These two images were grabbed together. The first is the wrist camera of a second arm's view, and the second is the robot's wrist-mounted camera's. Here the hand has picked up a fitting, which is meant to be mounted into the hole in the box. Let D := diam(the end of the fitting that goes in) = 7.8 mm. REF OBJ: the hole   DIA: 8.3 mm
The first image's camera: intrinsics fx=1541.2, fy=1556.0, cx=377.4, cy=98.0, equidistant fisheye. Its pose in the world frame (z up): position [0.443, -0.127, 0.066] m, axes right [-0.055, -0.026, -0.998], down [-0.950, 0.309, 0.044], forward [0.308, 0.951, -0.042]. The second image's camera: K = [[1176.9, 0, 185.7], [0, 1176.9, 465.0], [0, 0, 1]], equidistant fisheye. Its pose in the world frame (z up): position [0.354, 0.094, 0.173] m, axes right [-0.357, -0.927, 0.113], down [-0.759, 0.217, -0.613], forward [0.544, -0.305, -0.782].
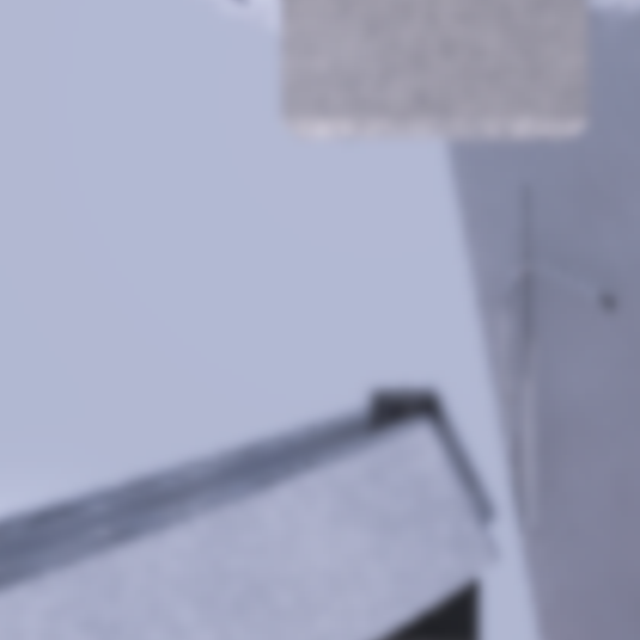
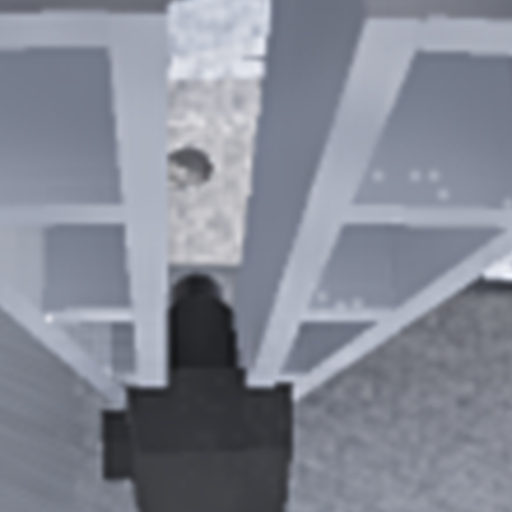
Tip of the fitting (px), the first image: (404, 392)
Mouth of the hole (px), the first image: (379, 137)
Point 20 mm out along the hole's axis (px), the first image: (379, 328)
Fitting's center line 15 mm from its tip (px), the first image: (403, 528)
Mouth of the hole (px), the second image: (186, 169)
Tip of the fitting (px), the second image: (195, 292)
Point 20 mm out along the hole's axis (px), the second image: (198, 248)
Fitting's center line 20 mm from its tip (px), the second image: (205, 393)
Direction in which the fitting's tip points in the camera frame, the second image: [-0.06, -0.76, 0.65]
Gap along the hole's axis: 27 mm
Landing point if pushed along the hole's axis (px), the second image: (179, 182)
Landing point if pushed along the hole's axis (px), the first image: (404, 137)
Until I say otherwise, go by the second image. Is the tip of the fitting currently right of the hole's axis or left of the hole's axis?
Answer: Left
